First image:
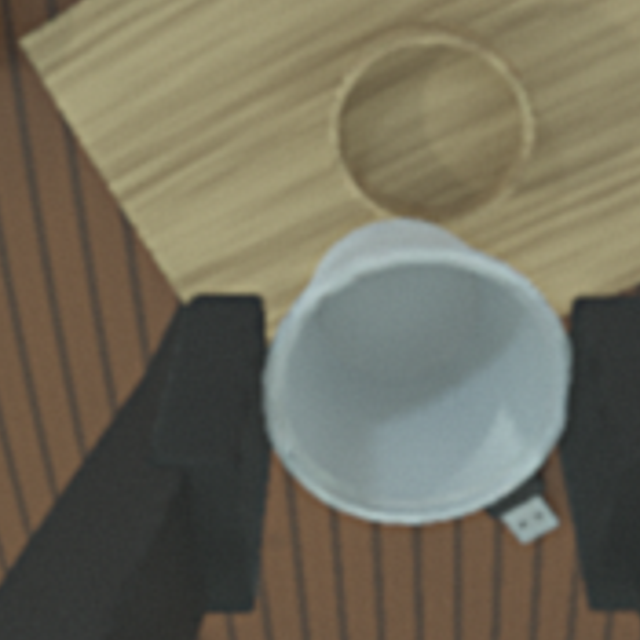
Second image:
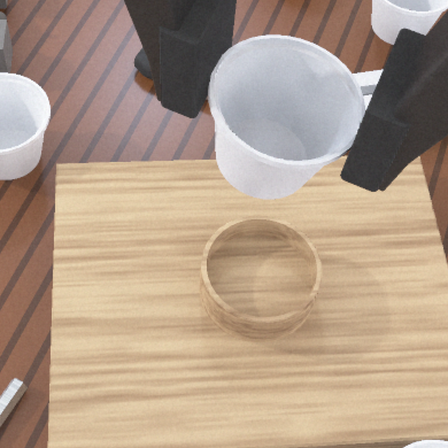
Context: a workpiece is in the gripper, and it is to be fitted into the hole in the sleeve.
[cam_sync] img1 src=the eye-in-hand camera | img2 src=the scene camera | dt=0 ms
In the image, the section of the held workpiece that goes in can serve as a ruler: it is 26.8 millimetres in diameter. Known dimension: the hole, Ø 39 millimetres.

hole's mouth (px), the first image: (431, 134)
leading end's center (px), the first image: (398, 303)
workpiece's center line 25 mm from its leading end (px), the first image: (417, 384)
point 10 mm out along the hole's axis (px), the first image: (431, 148)
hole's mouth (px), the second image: (262, 266)
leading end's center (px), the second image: (263, 157)
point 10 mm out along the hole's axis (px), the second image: (265, 252)
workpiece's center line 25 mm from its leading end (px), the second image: (285, 103)
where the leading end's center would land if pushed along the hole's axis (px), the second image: (241, 275)
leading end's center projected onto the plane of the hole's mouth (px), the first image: (405, 164)

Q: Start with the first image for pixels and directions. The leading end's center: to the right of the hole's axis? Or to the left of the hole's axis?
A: left

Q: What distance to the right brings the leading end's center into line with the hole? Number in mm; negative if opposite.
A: 5.2

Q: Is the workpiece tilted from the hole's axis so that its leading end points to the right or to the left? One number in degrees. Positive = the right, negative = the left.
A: -7

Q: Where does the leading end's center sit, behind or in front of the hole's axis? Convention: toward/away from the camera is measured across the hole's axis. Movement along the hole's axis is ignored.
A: behind

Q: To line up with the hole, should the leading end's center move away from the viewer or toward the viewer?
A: toward

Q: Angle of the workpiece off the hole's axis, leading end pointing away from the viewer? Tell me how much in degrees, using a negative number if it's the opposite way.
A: 0

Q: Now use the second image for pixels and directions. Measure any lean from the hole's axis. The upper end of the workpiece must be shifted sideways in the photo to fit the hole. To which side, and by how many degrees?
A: Left, 7°

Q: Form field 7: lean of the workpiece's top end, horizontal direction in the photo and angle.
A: Right, 7°

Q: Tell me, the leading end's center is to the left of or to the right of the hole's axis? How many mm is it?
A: left, 6.4 mm

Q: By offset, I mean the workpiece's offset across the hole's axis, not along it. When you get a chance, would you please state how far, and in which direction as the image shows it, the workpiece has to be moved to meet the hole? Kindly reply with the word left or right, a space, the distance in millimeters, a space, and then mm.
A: right 6.4 mm
